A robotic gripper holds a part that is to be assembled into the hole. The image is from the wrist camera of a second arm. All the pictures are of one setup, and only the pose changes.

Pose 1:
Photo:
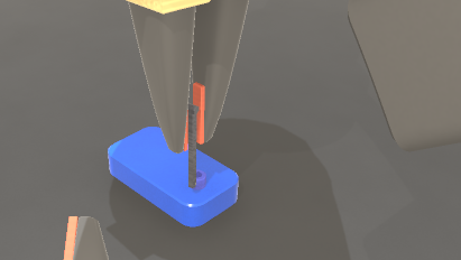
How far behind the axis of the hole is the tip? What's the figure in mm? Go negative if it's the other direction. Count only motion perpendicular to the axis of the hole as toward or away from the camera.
-7.2

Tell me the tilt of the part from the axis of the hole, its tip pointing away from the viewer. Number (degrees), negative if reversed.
8.3

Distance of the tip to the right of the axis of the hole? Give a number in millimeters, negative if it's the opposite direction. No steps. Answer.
-1.9

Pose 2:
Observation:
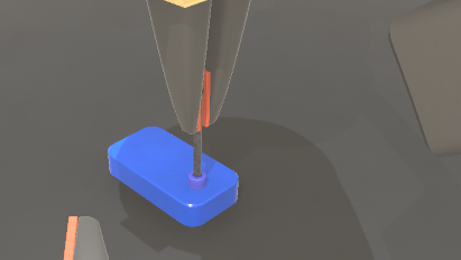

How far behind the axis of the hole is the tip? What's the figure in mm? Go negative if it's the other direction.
0.0

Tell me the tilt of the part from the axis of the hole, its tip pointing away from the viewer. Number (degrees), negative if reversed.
0.0

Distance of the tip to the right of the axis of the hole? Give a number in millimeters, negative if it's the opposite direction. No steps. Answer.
0.0

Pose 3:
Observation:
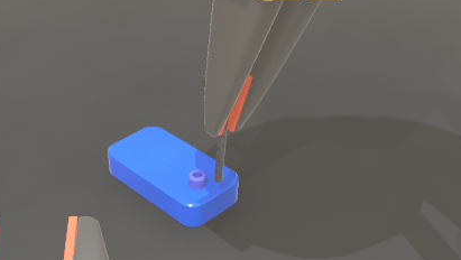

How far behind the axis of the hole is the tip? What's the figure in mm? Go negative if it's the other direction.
-6.5

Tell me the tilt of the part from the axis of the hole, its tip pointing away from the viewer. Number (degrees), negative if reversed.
-2.9

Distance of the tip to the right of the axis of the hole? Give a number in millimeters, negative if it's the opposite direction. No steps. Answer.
7.8

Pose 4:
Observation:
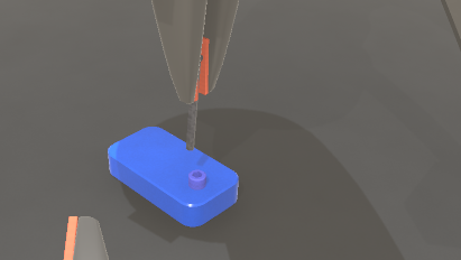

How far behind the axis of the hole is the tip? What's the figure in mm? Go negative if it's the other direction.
3.1

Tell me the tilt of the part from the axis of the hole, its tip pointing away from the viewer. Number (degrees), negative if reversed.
-5.4

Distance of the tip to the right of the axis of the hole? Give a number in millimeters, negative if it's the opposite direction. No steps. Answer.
-2.9

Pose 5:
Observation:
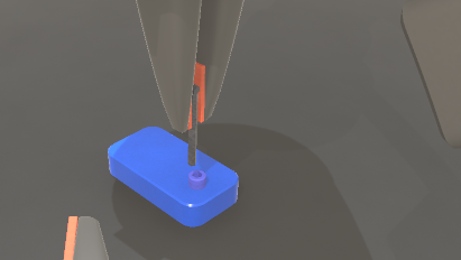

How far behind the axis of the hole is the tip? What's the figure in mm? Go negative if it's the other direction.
-0.9

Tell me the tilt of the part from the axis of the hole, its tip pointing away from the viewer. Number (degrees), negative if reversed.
11.1

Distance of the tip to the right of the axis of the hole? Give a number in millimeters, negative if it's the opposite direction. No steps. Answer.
-2.0

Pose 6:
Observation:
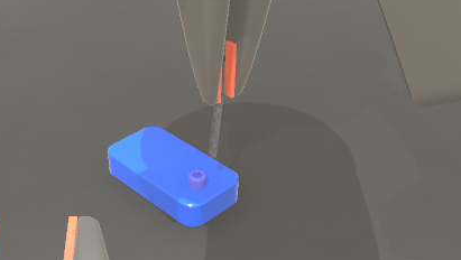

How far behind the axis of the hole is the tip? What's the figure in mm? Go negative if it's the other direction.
1.6

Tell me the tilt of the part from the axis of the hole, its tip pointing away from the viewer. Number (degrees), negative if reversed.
-26.8

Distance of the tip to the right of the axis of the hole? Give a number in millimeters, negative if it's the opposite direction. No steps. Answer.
5.5

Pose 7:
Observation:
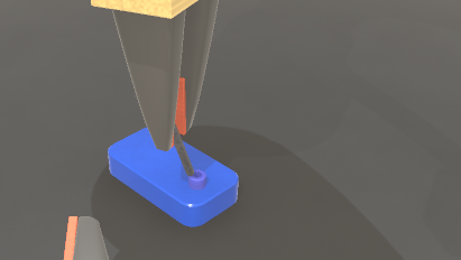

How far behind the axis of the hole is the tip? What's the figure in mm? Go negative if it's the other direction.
-1.8

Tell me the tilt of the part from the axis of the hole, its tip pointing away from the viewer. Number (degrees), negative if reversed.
13.8

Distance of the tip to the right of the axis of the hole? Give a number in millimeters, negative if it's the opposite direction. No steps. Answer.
-2.5

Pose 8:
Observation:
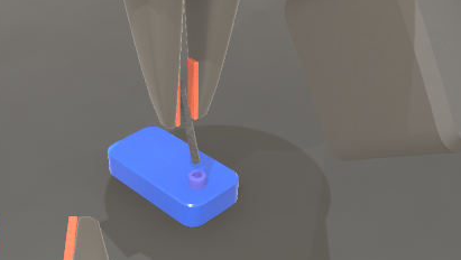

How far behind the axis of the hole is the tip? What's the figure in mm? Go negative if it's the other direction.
-2.8

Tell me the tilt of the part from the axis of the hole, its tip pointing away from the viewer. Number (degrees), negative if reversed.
9.8

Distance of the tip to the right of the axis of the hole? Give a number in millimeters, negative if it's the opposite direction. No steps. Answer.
-0.5
